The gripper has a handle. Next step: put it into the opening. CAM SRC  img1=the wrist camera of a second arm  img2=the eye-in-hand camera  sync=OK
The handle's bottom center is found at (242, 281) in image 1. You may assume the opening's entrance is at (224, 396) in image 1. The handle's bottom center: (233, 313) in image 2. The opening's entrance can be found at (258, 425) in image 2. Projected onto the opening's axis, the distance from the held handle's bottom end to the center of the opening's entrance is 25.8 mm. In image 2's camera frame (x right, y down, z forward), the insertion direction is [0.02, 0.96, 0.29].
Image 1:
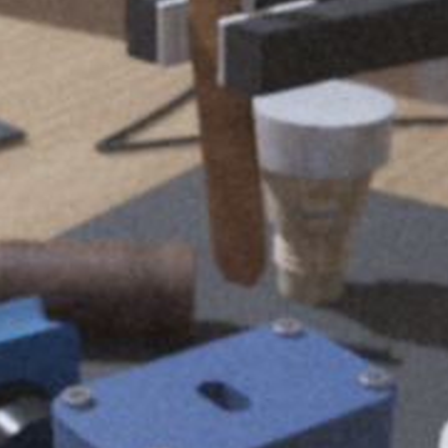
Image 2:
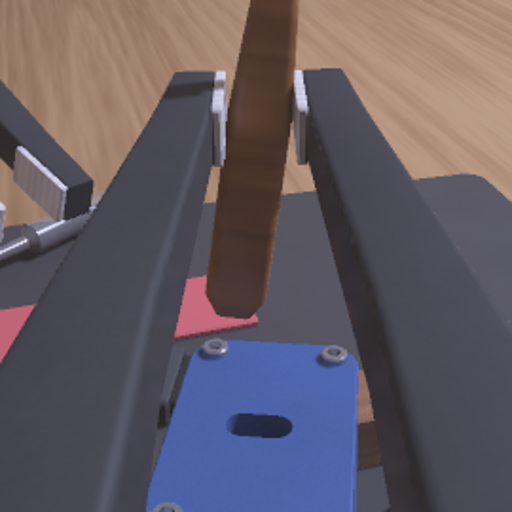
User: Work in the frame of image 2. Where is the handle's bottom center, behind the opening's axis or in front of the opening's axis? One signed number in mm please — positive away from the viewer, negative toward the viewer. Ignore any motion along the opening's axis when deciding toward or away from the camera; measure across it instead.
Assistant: +0.5

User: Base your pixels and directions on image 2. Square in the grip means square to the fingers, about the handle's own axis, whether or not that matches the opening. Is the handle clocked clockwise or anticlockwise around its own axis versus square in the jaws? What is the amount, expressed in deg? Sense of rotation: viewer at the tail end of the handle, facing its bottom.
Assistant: 0°

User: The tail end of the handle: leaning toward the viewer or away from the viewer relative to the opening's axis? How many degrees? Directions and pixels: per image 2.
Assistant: 1° away

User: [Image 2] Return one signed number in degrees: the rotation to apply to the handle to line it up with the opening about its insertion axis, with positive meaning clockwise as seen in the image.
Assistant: 8

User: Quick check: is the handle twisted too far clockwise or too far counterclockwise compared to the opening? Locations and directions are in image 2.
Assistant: counterclockwise

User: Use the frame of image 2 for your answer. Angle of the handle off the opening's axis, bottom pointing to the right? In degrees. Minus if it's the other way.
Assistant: -8

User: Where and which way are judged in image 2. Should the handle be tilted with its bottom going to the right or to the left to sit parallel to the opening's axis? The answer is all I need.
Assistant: right
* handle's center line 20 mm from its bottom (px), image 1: (231, 173)
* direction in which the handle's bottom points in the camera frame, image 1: [0.09, 0.89, 0.45]
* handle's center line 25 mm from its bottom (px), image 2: (248, 196)
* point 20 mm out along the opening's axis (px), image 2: (256, 340)
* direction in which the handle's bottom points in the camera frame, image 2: [-0.12, 0.96, 0.27]
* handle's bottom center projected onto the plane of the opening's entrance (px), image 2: (236, 424)
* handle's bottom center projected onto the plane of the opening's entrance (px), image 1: (238, 405)

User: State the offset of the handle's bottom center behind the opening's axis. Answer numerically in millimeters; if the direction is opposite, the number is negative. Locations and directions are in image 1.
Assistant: -3.5

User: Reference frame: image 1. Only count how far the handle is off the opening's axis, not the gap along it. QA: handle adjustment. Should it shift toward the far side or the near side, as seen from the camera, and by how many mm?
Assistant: Far side, 3.5 mm

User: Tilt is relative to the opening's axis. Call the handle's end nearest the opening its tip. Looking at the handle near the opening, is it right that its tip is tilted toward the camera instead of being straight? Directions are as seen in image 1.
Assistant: Yes

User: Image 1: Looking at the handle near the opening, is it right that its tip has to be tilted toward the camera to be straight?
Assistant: No
